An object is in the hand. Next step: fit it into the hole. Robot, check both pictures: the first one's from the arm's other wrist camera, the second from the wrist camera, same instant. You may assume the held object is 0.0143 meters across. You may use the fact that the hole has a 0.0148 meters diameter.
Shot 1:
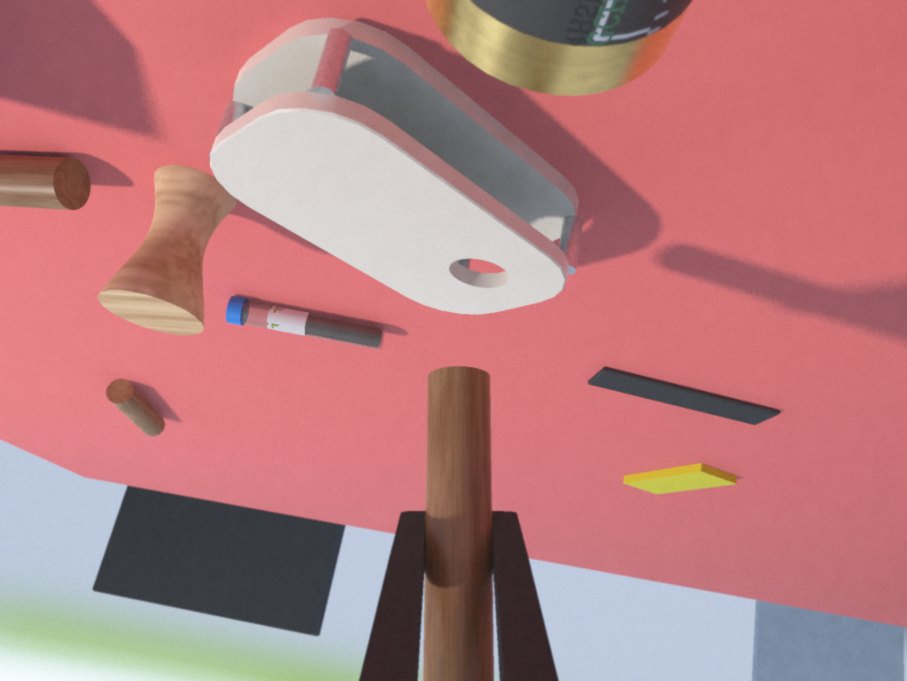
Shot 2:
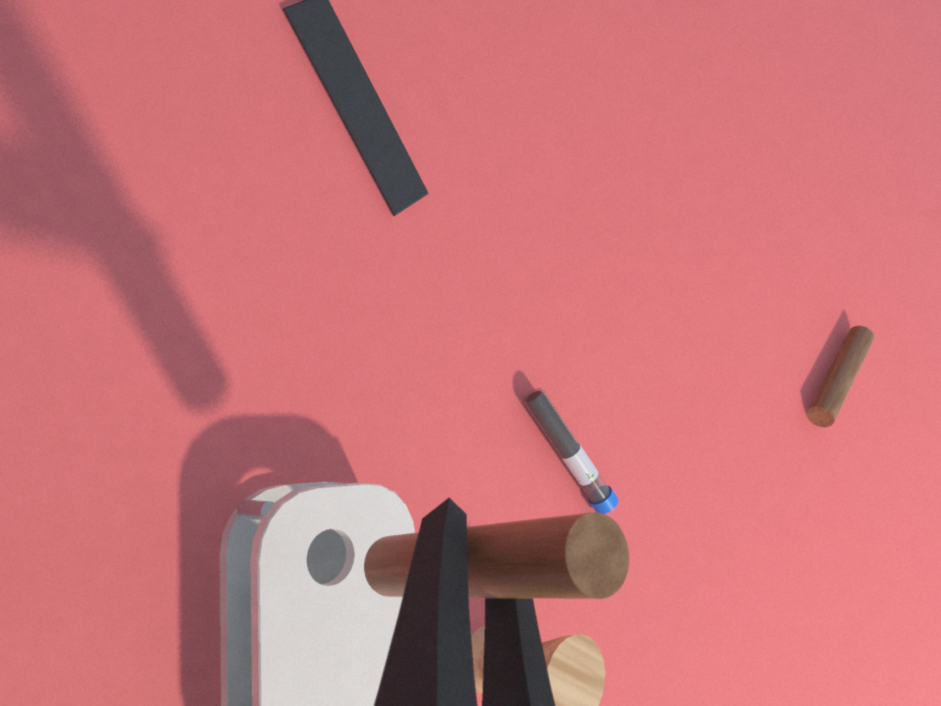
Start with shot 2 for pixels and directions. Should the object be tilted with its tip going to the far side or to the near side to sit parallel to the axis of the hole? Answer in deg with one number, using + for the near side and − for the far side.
9.1

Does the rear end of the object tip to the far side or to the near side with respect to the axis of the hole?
near side
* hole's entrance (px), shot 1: (479, 273)
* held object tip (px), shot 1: (459, 376)
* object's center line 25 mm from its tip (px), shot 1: (458, 485)
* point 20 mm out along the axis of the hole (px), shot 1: (464, 349)
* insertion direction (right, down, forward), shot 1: [0.18, -0.92, 0.36]
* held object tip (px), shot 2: (390, 566)
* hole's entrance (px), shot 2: (331, 557)
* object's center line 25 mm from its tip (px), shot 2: (445, 563)
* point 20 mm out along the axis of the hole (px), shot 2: (374, 563)
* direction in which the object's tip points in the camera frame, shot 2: [-0.55, 0.22, 0.80]
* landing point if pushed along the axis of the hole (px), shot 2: (331, 556)
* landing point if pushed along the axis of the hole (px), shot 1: (479, 273)
